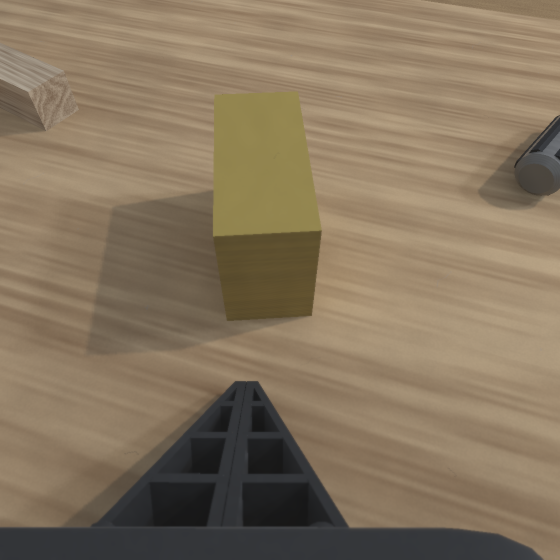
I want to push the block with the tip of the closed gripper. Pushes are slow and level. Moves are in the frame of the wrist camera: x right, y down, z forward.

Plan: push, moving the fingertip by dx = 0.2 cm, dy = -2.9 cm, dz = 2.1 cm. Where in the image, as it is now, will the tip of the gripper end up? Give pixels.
(256, 299)

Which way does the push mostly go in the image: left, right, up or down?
up

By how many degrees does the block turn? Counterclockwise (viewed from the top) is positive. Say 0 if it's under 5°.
0
